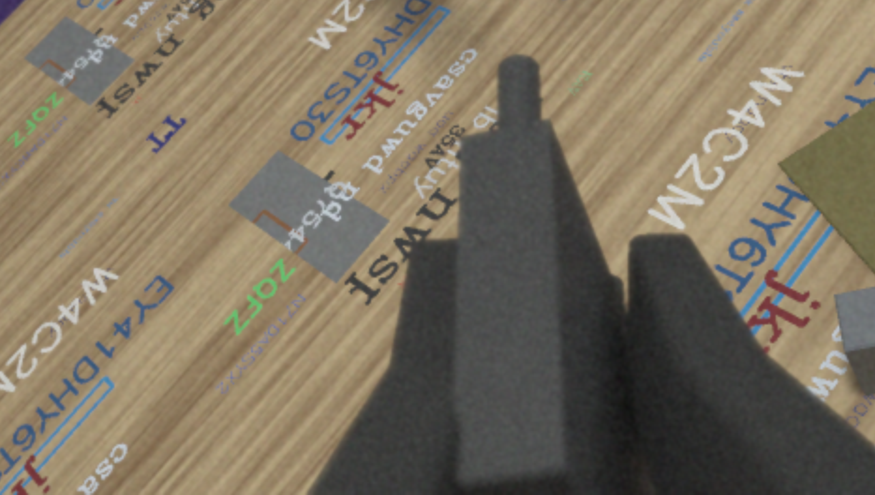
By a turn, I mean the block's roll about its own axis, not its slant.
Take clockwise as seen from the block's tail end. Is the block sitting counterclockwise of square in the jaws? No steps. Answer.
Yes
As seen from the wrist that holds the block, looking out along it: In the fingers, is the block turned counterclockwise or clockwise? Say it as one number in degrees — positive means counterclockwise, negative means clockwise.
18
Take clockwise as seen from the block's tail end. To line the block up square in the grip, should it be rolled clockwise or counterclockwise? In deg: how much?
18 deg clockwise
